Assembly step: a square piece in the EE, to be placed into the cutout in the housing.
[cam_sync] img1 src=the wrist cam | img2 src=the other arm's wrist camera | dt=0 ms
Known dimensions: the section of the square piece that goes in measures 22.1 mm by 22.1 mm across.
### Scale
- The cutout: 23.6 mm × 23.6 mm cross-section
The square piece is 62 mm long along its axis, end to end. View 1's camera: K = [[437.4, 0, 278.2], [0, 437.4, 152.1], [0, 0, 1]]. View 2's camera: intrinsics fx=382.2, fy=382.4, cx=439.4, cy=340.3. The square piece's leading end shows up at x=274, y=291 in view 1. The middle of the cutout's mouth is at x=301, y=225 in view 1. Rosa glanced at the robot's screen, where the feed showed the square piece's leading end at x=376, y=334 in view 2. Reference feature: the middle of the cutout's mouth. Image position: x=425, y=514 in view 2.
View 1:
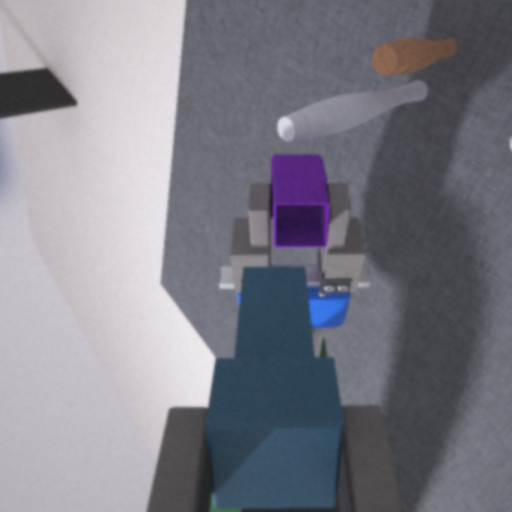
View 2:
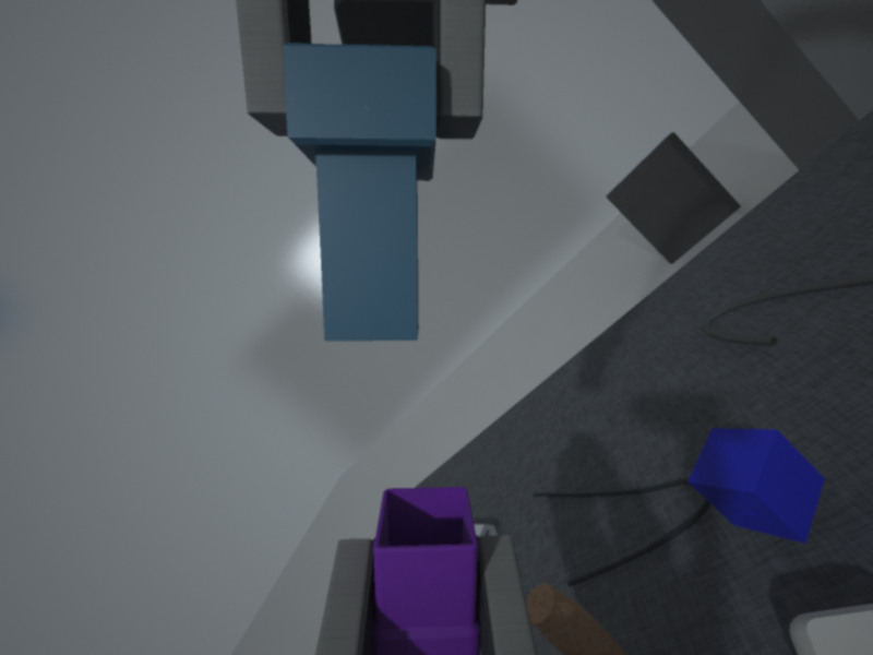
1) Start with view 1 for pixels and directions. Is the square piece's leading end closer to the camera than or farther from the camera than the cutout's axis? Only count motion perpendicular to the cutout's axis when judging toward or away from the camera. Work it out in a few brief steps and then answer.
View 1: leading end at x=274, y=291, cutout at x=301, y=225
View 2: leading end at x=376, y=334, cutout at x=425, y=514
Let g be the gap along the axis, d the offset away from view 1's camera, and s the offset to the right in view 1
s ≈ -12.4 mm
In view 1 it looks 22.6 mm out along the axis: 0.58 g + 0.81 d + 0.04 s = 22.6
In view 2 it looks 44.0 mm out along the axis: 0.8 g - 0.6 d + 0.03 s = 44.0
Solving: g = 50.0 mm, d = -7.3 mm
Final answer: closer
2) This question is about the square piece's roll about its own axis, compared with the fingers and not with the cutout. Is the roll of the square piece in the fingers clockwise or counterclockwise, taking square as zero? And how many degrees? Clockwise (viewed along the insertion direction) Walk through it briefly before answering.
Across its leading end, its midline runs from x=244, y=291 to x=304, y=291
Square in the fingers, that would run from x=244, y=291 to x=304, y=291
So it's rolled about 0°
Final answer: 0°
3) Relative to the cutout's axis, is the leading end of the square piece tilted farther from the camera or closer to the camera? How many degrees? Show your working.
If it were straight, the square piece would be seen about 44° from end-on
It's seen about 40° from end-on
Its back end leans 44 - 40 = 4° closer to the camera, so its leading end points farther from the camera
Final answer: farther, 4°
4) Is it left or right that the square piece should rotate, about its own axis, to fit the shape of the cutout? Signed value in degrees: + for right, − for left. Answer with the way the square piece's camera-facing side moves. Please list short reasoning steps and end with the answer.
Across its leading end, its midline runs from x=244, y=291 to x=304, y=291
Matched to the cutout, that would run from x=244, y=291 to x=304, y=291
So it's rolled about 0°
Final answer: 0
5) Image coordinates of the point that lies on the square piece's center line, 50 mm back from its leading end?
x=274, y=422
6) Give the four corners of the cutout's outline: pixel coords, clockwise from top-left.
x=276, y=205, x=327, y=204, x=324, y=245, x=276, y=246
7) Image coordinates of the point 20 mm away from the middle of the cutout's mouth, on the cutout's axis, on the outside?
x=303, y=253
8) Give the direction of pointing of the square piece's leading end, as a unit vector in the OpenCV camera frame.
[-0.01, -0.39, 0.92]
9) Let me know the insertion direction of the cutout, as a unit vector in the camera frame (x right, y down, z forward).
[-0.01, -0.44, 0.90]
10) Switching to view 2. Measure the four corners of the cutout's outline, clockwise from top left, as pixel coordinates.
x=387, y=489, x=463, y=488, x=473, y=544, x=378, y=546
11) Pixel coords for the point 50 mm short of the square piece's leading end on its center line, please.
x=371, y=133
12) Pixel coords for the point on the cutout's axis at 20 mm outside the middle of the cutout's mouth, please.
x=425, y=448
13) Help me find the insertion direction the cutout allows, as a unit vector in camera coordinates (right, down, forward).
[0.00, 0.98, 0.21]
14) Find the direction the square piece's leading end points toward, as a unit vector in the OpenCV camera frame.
[0.00, 0.99, 0.16]
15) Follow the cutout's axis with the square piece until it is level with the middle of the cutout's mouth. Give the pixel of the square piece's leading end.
x=382, y=500
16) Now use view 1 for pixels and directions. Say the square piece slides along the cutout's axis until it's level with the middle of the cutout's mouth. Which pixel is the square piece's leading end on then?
x=274, y=214
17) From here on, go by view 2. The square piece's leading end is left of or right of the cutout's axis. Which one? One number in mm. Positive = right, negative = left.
-12.3
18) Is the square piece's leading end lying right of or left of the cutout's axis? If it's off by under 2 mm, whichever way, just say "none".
left
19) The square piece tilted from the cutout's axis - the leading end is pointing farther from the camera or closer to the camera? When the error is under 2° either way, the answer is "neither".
closer
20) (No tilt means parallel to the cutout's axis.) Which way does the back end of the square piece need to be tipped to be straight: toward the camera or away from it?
The back end needs to be tipped toward the camera.
